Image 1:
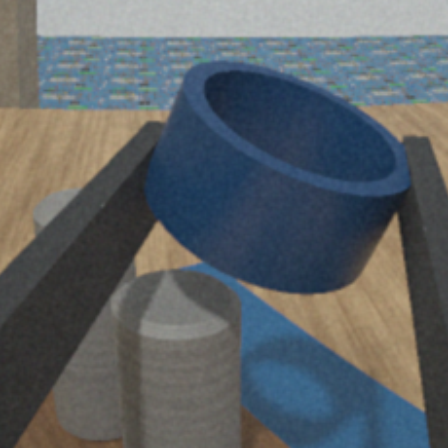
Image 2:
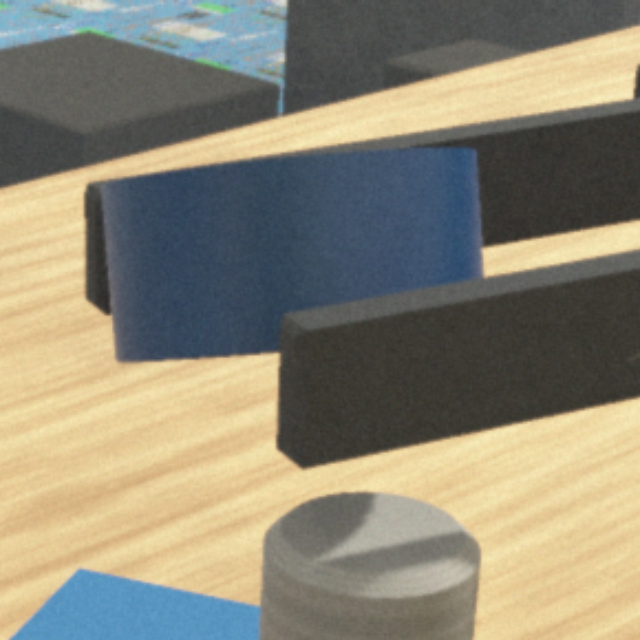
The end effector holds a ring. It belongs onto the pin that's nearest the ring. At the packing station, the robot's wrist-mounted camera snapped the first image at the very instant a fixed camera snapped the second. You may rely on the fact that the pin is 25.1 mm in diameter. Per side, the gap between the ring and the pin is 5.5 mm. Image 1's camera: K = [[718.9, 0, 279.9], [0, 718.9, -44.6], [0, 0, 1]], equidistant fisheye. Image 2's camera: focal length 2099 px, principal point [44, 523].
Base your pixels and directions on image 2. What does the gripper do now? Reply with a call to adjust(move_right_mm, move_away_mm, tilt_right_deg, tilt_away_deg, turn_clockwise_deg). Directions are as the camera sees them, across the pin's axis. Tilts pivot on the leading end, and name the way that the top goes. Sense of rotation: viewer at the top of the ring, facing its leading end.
adjust(9.7, -11.6, 7, -20, 0)
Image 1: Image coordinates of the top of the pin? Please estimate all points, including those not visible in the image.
[175, 295]
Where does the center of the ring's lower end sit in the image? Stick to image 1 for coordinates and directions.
[257, 216]
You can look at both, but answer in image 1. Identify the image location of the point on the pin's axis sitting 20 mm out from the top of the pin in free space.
[174, 202]
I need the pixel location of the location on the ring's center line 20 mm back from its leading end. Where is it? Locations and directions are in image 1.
[300, 125]
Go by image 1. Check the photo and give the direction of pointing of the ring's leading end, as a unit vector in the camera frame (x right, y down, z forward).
[-0.38, 0.91, 0.17]
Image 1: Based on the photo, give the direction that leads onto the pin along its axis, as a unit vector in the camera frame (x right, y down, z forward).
[-0.03, 1.00, 0.08]
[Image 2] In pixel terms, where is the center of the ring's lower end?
[299, 347]
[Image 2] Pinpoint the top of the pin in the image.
[372, 531]
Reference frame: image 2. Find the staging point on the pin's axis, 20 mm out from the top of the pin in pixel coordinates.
[384, 370]
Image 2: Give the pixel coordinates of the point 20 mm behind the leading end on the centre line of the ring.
[287, 175]
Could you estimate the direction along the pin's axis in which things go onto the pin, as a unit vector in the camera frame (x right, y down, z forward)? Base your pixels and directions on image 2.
[0.01, 0.89, 0.45]
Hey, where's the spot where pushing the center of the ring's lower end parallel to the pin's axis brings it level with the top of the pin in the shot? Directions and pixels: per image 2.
[292, 483]
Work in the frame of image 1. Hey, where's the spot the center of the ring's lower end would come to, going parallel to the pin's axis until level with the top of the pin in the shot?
[255, 297]
